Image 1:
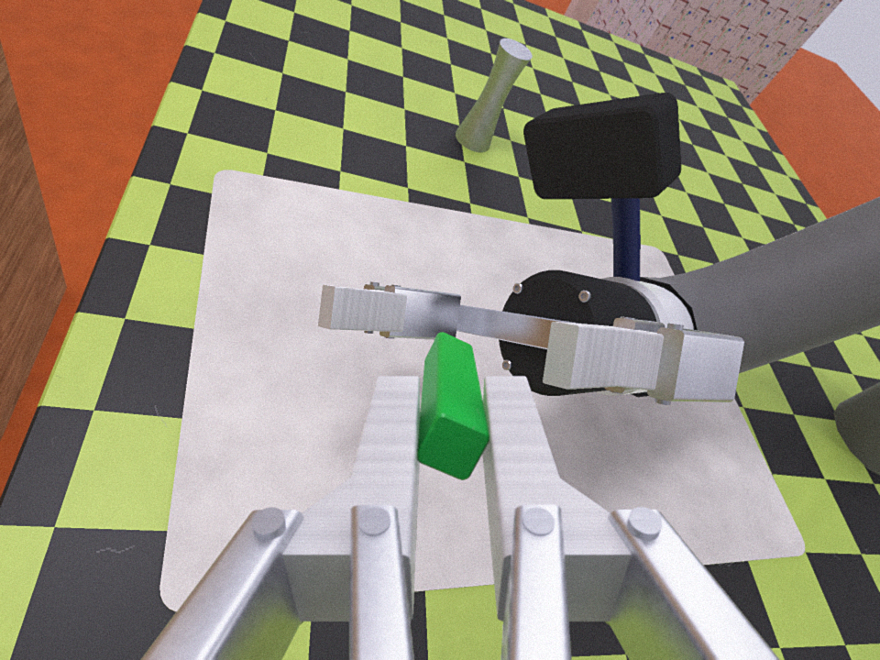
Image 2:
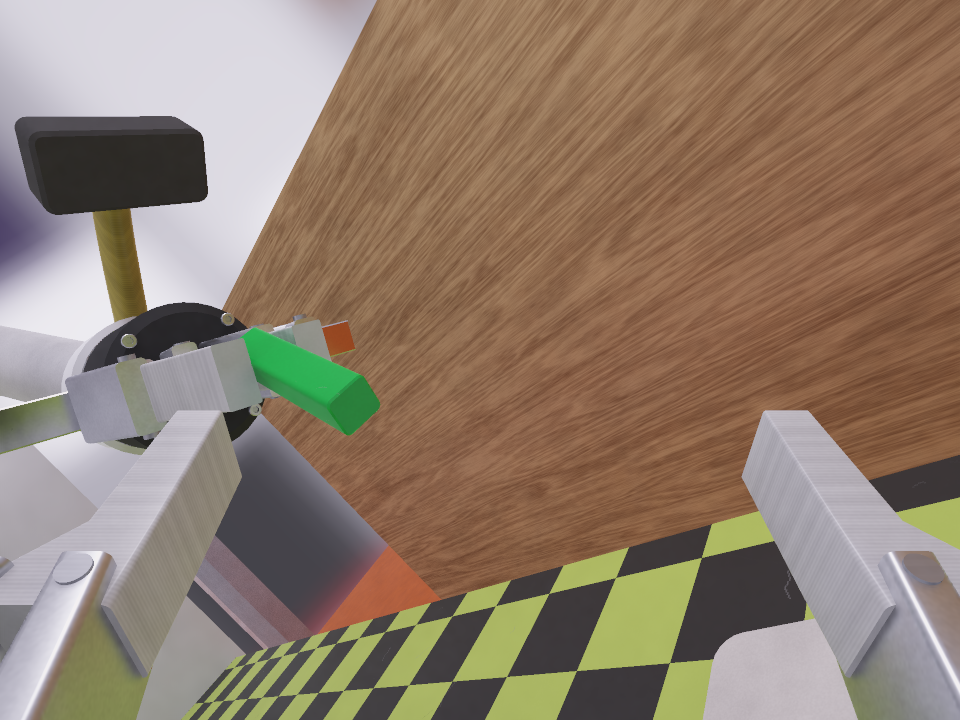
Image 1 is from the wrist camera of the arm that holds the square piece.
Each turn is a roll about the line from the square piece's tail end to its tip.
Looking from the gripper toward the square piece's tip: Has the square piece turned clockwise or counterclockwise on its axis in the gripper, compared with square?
clockwise

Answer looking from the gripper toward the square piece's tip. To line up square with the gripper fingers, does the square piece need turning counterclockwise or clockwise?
counterclockwise

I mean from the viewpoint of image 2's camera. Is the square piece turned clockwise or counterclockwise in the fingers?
counterclockwise
